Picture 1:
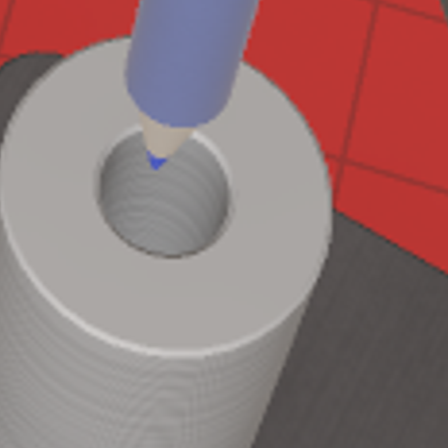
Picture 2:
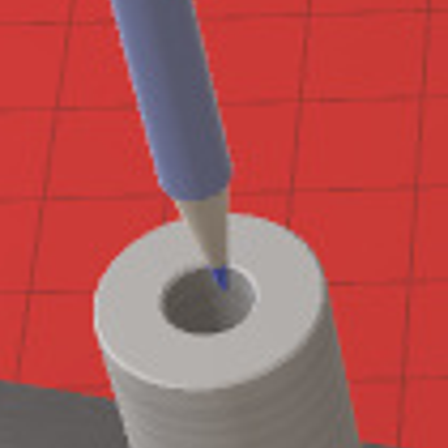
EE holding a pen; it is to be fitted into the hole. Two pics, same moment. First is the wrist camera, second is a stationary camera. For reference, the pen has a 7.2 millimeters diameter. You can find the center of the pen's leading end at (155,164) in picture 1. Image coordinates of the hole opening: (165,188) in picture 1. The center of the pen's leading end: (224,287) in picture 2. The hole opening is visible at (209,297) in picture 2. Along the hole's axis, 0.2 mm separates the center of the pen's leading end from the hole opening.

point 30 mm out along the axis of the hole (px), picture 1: (212,13)
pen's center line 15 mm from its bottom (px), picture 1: (177,81)
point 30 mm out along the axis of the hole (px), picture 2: (152,72)
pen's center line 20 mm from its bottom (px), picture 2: (187,142)
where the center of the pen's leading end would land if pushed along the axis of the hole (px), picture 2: (224,289)
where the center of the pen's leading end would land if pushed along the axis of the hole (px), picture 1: (155,165)
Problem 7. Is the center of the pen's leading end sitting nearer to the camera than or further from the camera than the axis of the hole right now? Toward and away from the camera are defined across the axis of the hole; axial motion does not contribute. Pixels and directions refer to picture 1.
further
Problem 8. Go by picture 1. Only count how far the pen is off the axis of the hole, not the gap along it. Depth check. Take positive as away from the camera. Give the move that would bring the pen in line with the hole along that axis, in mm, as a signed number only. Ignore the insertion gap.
-1.4
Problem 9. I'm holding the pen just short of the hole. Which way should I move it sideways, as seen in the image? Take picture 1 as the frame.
Right.
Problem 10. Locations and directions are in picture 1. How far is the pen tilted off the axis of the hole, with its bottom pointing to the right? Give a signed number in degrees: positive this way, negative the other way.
0
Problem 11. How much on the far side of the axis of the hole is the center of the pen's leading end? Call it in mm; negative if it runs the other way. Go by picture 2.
0.7
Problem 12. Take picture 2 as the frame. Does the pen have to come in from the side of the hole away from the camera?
Yes
